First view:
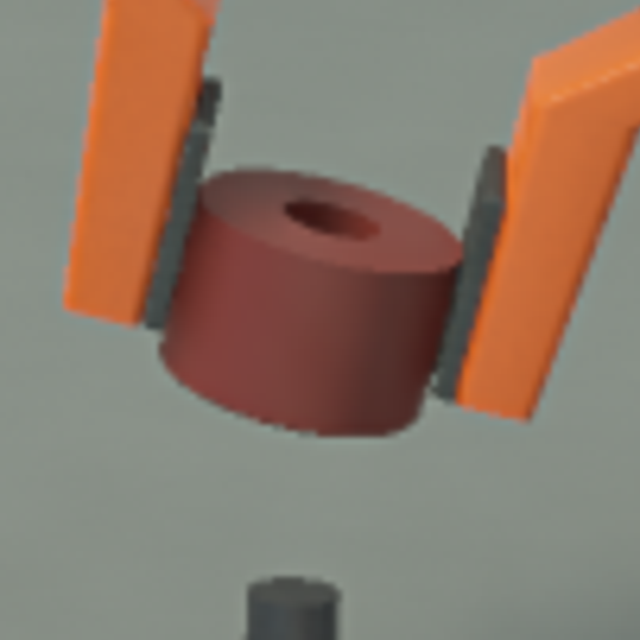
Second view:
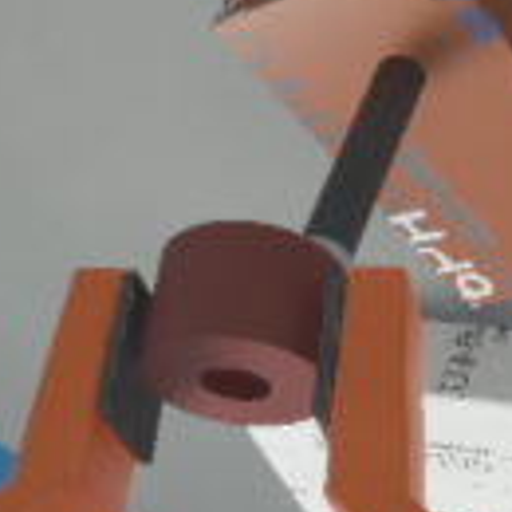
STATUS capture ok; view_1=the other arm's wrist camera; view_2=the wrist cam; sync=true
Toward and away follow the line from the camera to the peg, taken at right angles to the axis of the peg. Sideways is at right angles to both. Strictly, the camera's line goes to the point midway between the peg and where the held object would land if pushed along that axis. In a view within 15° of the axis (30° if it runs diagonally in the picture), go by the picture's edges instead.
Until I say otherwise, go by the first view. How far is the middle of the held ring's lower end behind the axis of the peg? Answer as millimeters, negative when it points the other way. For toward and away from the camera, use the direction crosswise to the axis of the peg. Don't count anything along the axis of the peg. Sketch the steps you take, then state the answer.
The first view: leading end at [289, 384], peg at [293, 591]
The second view: leading end at [254, 271], peg at [324, 254]
Let g be the gap along the axis, d the offset away from the first view's camera, and s the offset to the right in the first view
s ≈ -0.9 mm
In the first view it looks 14.3 mm out along the axis: 0.95 g + 0.3 d = 14.3
In the second view it looks 4.2 mm out along the axis: 0.85 g - 0.48 d - 0.22 s = 4.2
Solving: g = 11.3 mm, d = 11.7 mm
Final answer: +11.7
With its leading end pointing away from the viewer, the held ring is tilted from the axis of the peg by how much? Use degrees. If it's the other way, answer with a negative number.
+5
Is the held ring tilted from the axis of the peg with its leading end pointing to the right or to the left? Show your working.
Leading end at [289, 384]
10 mm back along its center line: [323, 251]
If it were straight, that would be at [294, 244]
The difference has a component of 28.7 px to the right
At about 14.52 px/mm, that's 28.7 / 14.52 = 2.0 mm
Its tail end leans asin(2.0 / 10) = 12° that way, so its leading end points to the left
Final answer: Left
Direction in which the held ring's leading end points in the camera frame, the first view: [-0.23, 0.92, 0.31]
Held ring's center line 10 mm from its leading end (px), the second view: [239, 362]
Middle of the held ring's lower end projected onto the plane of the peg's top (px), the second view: [293, 184]
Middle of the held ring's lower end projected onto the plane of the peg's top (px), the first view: [283, 540]
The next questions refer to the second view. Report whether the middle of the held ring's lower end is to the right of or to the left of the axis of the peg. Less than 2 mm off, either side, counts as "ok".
Left
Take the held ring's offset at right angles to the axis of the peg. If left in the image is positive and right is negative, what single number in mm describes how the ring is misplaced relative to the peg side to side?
+6.0 mm
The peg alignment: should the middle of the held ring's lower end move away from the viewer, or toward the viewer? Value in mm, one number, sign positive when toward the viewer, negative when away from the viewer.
-10.2
